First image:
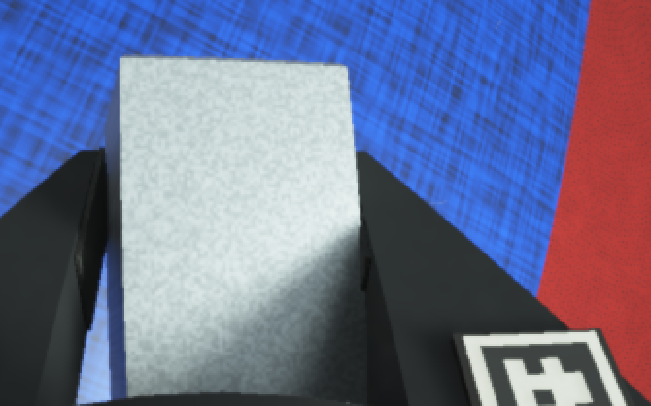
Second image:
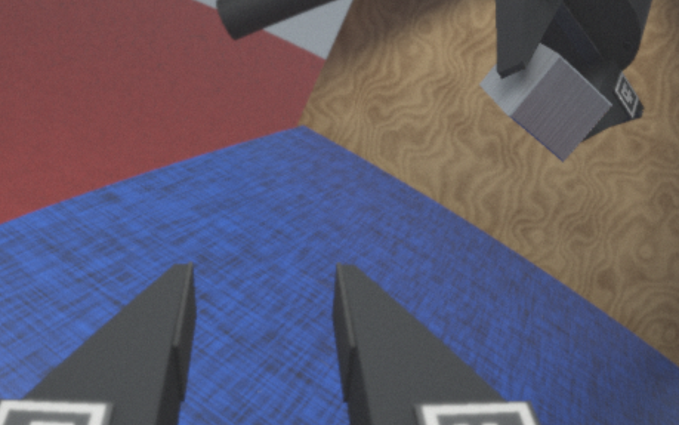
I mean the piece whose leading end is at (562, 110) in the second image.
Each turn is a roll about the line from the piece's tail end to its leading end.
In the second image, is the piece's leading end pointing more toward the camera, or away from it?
toward
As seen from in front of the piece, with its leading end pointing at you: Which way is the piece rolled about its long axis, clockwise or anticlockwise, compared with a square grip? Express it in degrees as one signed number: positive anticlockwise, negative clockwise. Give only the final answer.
12
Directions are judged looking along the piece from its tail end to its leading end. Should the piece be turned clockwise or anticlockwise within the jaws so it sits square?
anticlockwise
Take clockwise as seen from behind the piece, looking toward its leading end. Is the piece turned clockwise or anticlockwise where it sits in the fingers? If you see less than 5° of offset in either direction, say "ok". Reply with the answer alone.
clockwise
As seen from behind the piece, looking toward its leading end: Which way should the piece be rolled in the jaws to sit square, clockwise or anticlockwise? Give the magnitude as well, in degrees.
12° anticlockwise
